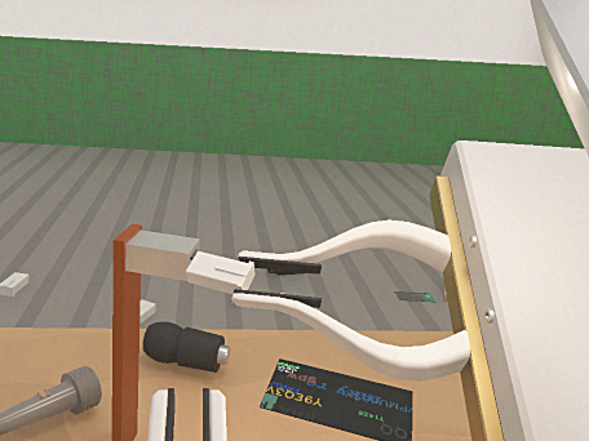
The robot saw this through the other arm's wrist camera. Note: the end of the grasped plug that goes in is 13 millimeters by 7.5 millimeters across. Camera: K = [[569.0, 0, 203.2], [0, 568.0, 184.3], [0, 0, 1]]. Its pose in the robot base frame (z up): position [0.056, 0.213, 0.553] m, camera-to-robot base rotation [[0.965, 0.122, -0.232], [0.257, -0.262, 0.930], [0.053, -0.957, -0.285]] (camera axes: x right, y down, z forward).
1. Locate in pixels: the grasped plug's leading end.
[192, 266]

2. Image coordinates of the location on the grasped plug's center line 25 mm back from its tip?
[246, 280]

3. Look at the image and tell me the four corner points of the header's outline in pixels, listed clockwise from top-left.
[197, 246], [197, 261], [189, 273], [190, 257]

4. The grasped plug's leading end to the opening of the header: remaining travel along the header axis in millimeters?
3.1 mm

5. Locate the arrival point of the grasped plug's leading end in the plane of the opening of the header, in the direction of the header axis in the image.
[186, 265]

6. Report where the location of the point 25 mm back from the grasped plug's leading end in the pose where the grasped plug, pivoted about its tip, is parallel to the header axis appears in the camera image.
[249, 275]

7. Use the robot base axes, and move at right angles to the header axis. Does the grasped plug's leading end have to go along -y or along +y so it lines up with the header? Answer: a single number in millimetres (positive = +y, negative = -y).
12.7

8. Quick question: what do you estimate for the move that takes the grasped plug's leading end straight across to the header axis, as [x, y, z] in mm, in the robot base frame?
[0.0, 12.7, -2.5]

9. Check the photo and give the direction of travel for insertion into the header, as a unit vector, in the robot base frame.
[-1.00, 0.00, 0.00]

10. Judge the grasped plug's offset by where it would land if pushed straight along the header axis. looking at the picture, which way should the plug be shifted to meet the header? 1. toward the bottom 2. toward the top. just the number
2

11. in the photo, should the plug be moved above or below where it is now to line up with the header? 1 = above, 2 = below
1

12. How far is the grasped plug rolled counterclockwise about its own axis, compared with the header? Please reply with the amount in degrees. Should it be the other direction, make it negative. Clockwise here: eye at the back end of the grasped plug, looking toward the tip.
23.4

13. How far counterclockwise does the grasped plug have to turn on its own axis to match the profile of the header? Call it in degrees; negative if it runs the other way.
-23.4

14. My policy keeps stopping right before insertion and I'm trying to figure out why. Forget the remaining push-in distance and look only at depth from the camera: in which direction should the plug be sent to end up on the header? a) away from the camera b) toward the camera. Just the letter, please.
a

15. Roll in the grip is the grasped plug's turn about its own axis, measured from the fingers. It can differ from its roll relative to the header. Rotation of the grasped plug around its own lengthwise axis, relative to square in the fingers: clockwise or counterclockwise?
clockwise

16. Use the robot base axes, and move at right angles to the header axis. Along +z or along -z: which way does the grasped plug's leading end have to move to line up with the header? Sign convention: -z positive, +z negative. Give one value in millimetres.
2.5

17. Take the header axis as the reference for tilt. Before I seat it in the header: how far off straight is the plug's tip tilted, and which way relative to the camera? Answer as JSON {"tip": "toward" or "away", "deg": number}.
{"tip": "away", "deg": 8.7}

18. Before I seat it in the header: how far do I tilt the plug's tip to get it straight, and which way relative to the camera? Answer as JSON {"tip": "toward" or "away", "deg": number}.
{"tip": "toward", "deg": 8.7}

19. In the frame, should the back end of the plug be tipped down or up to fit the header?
up

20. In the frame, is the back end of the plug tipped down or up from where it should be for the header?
down
